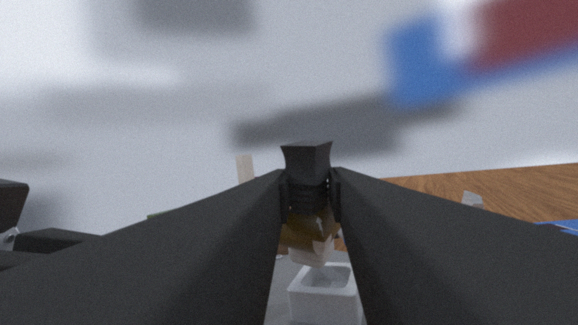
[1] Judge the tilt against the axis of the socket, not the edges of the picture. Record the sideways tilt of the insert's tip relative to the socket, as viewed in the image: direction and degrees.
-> Left, 5.1°
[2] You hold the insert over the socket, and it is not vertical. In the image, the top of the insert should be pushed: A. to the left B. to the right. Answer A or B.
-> A
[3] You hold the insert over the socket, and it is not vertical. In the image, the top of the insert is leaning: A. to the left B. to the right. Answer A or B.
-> B
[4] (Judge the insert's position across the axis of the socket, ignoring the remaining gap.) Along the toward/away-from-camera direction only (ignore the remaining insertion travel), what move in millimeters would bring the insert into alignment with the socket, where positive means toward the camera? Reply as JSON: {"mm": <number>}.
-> {"mm": 3}
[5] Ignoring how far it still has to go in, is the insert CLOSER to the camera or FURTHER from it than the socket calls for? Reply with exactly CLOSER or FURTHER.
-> FURTHER
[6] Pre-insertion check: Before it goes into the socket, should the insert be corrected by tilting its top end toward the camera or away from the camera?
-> Its top end should be tilted 10.3° away from the camera.
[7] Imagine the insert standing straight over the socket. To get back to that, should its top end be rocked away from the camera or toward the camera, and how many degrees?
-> Away from the camera, 10.3 degrees.
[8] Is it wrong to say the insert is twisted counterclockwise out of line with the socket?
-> Yes
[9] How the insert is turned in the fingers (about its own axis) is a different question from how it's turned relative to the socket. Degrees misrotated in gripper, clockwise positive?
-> +23.8°
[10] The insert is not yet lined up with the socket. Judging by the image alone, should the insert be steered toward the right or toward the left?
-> Toward the right
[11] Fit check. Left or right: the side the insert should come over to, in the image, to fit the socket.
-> Right
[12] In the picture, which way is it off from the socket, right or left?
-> left
